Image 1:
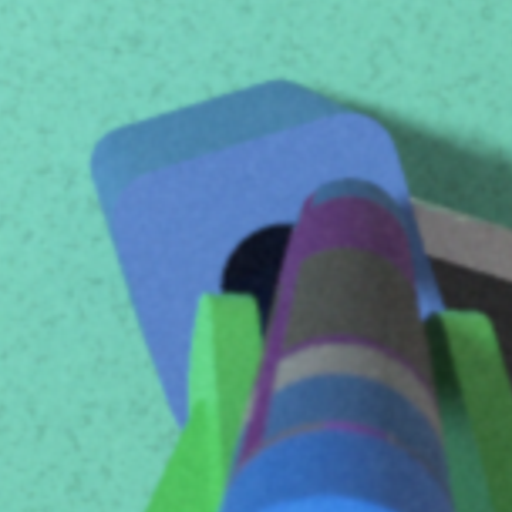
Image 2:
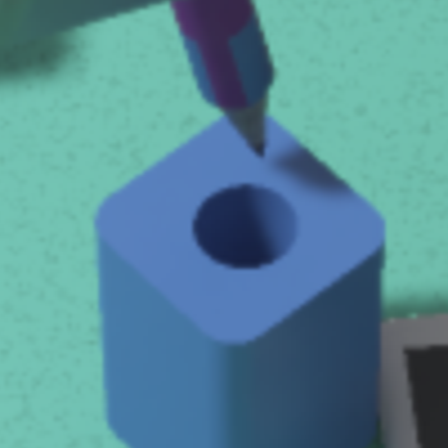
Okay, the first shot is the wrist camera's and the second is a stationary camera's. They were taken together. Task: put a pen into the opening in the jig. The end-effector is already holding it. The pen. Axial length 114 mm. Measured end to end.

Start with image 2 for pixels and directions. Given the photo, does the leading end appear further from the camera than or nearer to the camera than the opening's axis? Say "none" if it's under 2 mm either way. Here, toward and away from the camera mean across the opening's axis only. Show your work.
Image 2: leading end at (261, 154), opening at (245, 226)
Image 1: leading end at (351, 208), opening at (287, 287)
Let g be the gap along the axis, d the offset away from image 2's camera, and s the offset to the right in image 2
s ≈ 1.9 mm
In image 2 it looks 8.4 mm out along the axis: 0.61 g + 0.79 d = 8.4
In image 1 it looks 9.2 mm across the axis (right is positive): 0.89 d + 0.45 s = 9.2
Solving: g = 1.6 mm, d = 9.4 mm
So: Further
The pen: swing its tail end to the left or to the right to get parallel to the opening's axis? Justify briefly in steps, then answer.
Leading end at (261, 154)
20 mm back along its center line: (228, 55)
If it were straight, that would be at (261, 45)
The difference has a component of 32.4 px to the left
At about 8.72 px/mm, that's 32.4 / 8.72 = 3.7 mm
Its tail end leans asin(3.7 / 20) = 11° that way, so its leading end points to the right
So: Right
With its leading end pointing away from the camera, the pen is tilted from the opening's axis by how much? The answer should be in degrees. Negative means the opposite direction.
+3
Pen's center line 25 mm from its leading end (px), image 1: (349, 247)
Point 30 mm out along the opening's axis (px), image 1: (348, 361)
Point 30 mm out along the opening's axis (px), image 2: (244, 61)
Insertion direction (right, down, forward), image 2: [0.04, 0.48, 0.87]
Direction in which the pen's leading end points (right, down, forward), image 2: [0.22, 0.42, 0.88]
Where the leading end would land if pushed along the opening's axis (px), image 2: (261, 163)
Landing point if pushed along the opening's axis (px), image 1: (347, 205)
